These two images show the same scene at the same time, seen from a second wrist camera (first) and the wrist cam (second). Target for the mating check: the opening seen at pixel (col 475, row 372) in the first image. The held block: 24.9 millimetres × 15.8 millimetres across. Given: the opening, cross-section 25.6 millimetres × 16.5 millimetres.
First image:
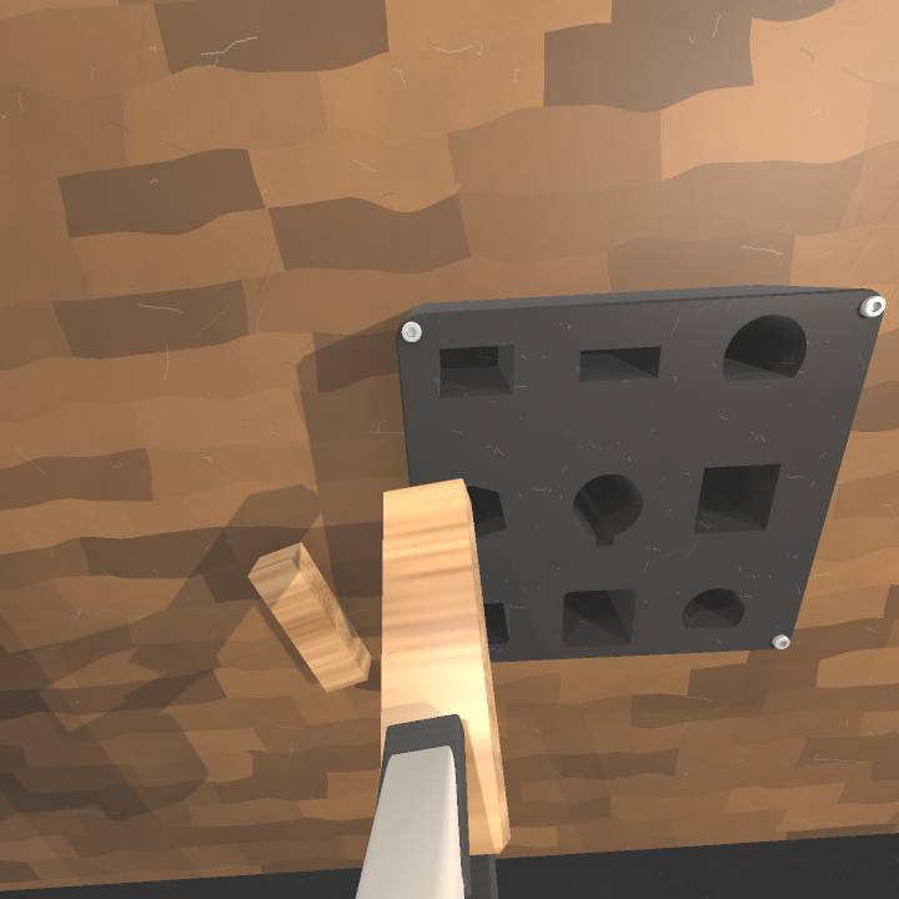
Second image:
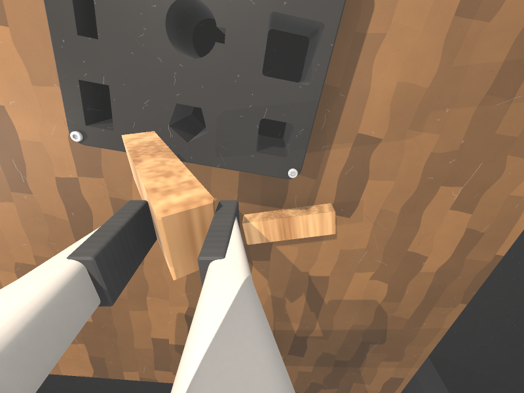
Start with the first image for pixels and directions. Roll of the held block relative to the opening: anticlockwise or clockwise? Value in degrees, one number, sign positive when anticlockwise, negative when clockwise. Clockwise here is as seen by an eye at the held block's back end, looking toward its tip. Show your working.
Across its tip, its midline runs from [393, 501] to [464, 489]
Matched to the opening, that would run from [392, 498] to [464, 492]
So it's rolled about 10° anticlockwise
Answer: 10
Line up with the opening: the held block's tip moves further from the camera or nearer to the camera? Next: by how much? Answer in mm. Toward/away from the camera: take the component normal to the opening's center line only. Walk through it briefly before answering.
The first image: tip at [428, 495], opening at [475, 372]
The second image: tip at [143, 155], opening at [96, 106]
Let g be the gap along the axis, d the offset away from the first image's camera, and s the offset to the right in the first image
s ≈ -17.2 mm
In the first image it looks 32.5 mm out along the axis: 0.21 g + 0.94 d + 0.26 s = 32.5
In the second image it looks -11.3 mm out along the axis: 0.56 g - 0.78 d - 0.28 s = -11.3
Solving: g = 19.8 mm, d = 34.9 mm
Answer: nearer, 34.9 mm
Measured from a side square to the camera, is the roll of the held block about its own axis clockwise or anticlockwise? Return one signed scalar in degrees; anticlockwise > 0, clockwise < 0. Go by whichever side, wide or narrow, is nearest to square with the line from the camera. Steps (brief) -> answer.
Across its tip, its midline runs from [393, 501] to [464, 489]
Square to the camera, that would run from [392, 497] to [464, 493]
So it's rolled about 12° anticlockwise
Answer: 12
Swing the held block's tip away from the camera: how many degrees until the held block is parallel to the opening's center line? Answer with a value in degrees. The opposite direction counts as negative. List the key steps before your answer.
If it were straight, the held block would be seen about 27° from end-on
It's seen about 60° from end-on
Its back end leans 60 - 27 = 33° further from the camera, so its tip points nearer to the camera
Answer: 33
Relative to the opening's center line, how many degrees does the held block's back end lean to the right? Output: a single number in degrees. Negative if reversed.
2
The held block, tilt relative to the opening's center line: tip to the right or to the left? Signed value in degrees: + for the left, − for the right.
2
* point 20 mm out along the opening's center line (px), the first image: [480, 386]
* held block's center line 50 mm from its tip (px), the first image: [438, 665]
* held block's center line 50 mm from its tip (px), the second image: [165, 192]
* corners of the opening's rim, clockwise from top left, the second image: [78, 79], [108, 85], [113, 130], [85, 125]
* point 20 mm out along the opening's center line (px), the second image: [72, 110]
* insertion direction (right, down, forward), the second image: [0.00, -0.45, 0.89]
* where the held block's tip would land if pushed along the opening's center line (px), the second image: [158, 145]
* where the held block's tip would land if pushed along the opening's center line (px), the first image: [430, 470]
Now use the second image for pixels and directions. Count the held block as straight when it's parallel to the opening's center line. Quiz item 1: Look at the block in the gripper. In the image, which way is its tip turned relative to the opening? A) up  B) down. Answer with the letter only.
A
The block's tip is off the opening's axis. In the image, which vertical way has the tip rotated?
Up
